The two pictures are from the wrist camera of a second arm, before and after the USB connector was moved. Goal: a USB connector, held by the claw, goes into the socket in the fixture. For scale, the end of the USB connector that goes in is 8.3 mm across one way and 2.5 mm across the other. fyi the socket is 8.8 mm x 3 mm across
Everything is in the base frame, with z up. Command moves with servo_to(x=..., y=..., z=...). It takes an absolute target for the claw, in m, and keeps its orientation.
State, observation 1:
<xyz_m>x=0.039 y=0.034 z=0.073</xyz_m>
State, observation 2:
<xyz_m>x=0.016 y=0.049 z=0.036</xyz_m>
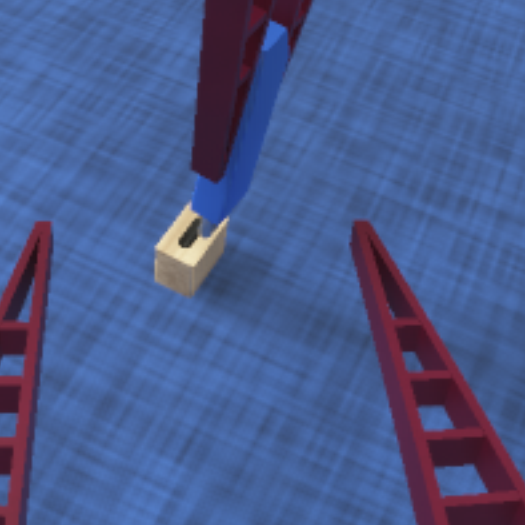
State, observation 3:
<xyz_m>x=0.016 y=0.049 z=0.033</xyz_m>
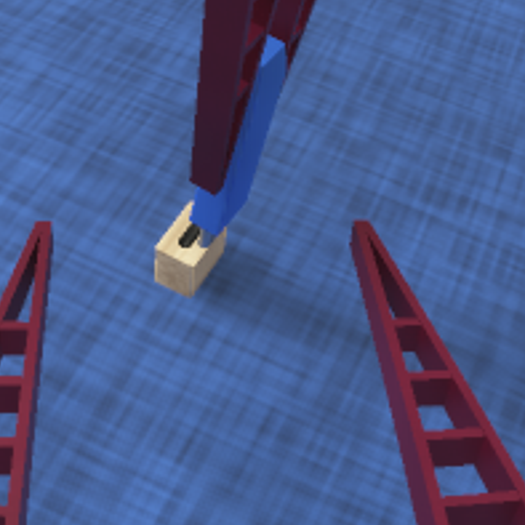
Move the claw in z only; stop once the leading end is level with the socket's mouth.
servo_to(x=0.016, y=0.049, z=0.031)

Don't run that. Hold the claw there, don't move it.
servo_to(x=0.016, y=0.049, z=0.033)

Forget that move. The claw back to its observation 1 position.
servo_to(x=0.039, y=0.034, z=0.073)
